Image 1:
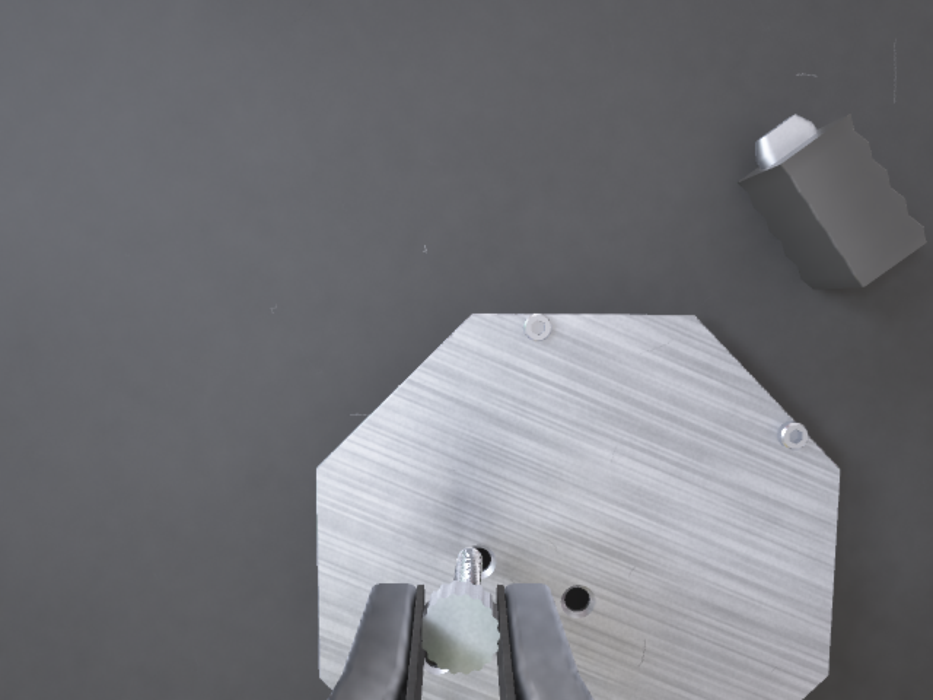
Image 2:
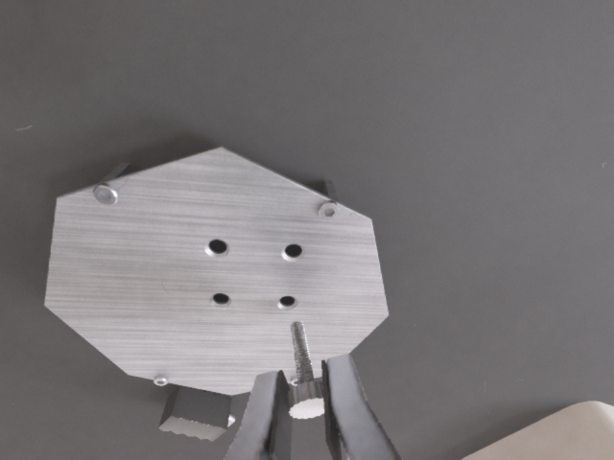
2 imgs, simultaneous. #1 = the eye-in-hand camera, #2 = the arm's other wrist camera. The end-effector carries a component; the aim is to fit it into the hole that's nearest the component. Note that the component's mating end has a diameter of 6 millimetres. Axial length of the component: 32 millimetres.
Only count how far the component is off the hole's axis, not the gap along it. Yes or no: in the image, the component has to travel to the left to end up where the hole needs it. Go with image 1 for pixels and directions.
No
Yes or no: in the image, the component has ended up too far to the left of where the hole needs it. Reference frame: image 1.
Yes
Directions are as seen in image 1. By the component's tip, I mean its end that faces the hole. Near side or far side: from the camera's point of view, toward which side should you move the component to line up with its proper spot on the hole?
Far side
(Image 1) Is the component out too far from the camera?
No
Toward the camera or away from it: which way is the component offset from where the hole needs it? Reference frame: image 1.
Toward
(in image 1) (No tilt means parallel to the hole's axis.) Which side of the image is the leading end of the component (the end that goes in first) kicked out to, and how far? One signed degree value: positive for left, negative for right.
-5°
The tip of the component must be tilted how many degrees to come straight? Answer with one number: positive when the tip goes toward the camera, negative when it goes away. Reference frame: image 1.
+4°
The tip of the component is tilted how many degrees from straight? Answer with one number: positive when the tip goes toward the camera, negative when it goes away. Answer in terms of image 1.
-4°
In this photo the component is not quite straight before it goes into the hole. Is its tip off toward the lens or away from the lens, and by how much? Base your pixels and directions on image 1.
Away from the lens, 4°
